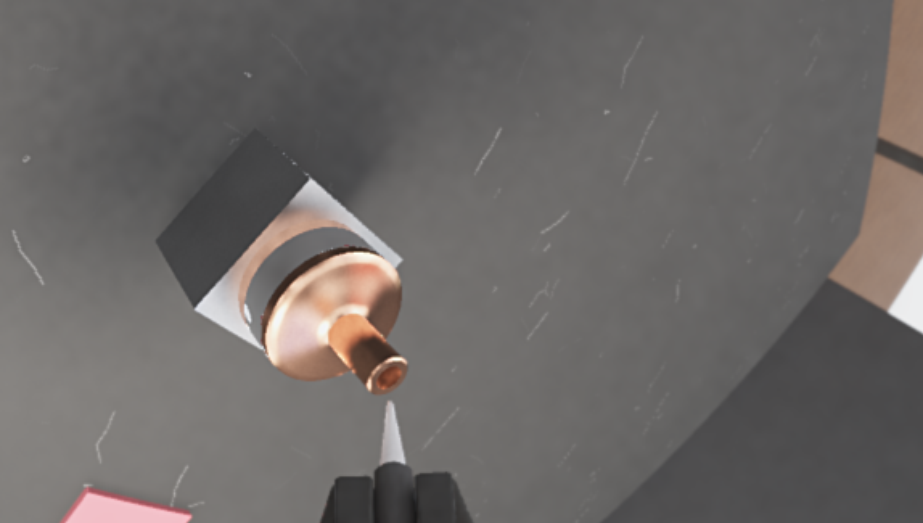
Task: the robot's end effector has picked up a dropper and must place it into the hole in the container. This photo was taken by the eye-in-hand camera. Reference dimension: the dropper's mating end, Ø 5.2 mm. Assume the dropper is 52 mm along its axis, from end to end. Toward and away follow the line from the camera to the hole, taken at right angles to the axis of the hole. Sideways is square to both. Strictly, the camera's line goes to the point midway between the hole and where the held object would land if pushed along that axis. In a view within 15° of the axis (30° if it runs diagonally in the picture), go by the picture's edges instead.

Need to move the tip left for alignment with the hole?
no

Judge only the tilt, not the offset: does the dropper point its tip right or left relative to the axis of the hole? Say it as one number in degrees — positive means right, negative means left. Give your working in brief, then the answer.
Tip at (389, 402)
20 mm back along its center line: (393, 481)
If it were straight, that would be at (445, 463)
The difference has a component of 49.6 px left
At about 5.13 px/mm, that's 49.6 / 5.13 = 9.7 mm
Its tail end leans asin(9.7 / 20) = 29° that way, so its tip points right
=> 29
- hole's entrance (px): (388, 377)
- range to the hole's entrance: 15.6 cm
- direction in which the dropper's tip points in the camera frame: [-0.02, -0.51, 0.86]
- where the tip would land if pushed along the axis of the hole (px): (378, 390)
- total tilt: 31 degrees
